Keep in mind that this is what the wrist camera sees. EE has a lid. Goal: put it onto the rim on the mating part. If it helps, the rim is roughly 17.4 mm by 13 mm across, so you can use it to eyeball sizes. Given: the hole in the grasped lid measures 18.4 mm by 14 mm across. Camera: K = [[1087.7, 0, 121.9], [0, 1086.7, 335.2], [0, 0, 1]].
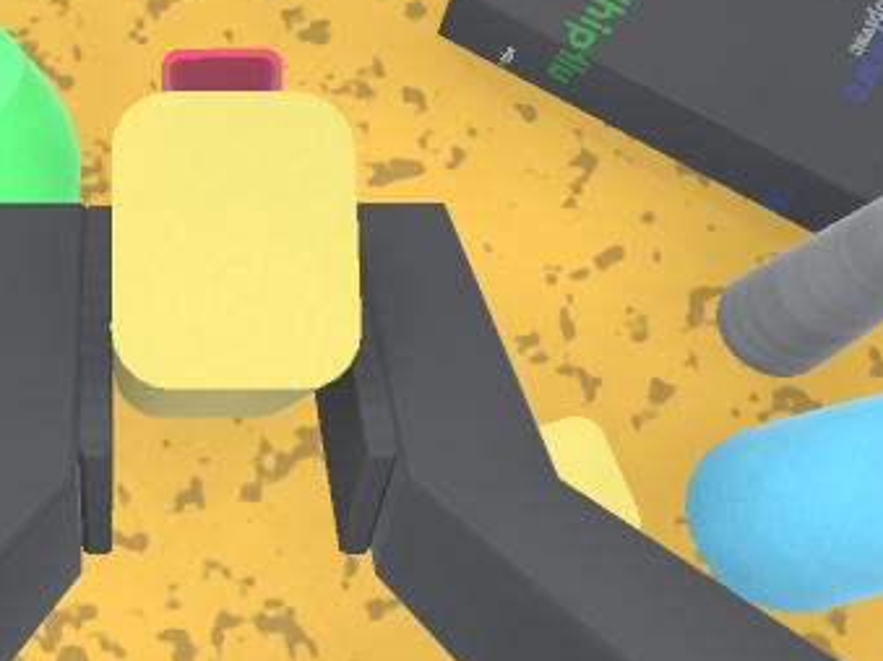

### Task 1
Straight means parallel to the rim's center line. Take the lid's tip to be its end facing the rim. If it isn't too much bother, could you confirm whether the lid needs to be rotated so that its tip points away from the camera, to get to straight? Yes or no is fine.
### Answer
No
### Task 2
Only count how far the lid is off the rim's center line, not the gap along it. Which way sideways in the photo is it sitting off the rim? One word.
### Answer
left
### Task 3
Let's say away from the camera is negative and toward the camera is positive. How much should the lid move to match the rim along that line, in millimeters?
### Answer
-20.8 mm
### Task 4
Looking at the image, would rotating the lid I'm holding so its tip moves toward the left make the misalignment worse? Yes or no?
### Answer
Yes
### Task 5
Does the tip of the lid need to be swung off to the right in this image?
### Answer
Yes.
